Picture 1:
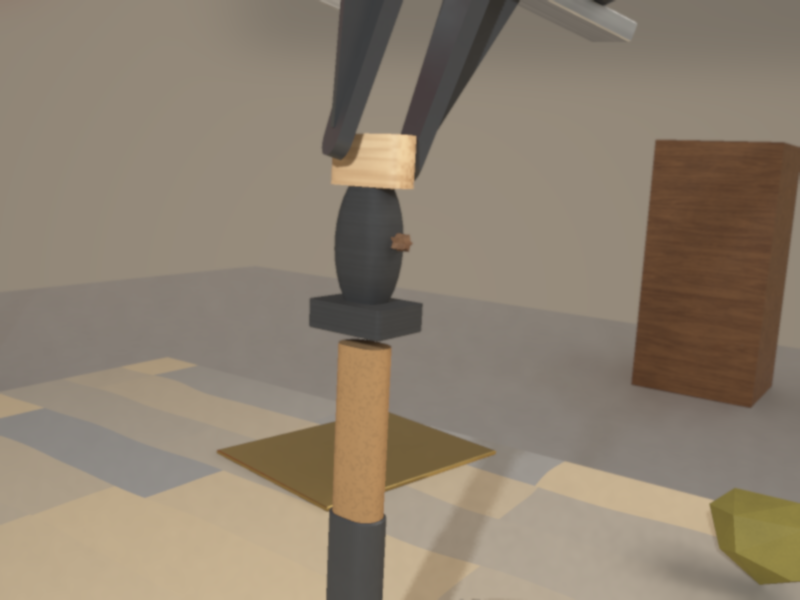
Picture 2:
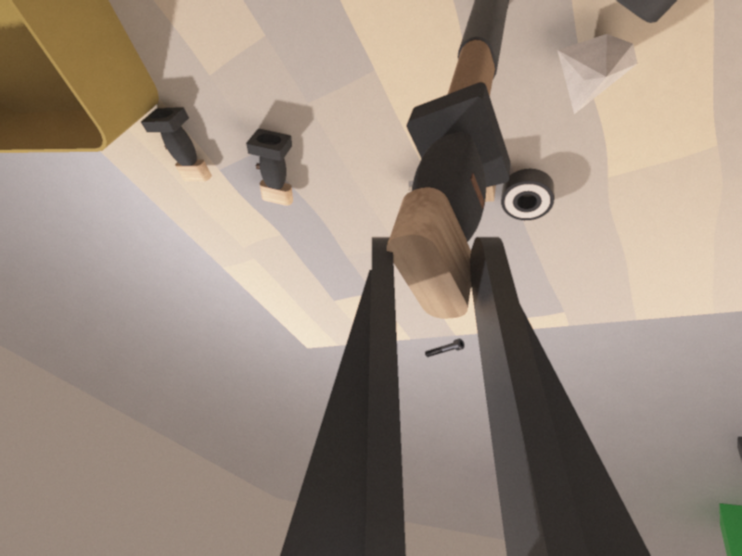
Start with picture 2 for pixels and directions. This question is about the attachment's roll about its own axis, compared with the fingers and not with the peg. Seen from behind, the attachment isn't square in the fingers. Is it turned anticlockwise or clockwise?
anticlockwise
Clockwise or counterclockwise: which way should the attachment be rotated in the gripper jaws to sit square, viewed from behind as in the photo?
Clockwise
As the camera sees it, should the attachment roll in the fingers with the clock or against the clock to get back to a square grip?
with the clock
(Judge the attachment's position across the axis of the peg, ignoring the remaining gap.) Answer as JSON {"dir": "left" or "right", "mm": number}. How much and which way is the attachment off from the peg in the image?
{"dir": "right", "mm": 0.8}
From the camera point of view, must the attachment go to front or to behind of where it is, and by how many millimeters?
To behind, 2.5 mm
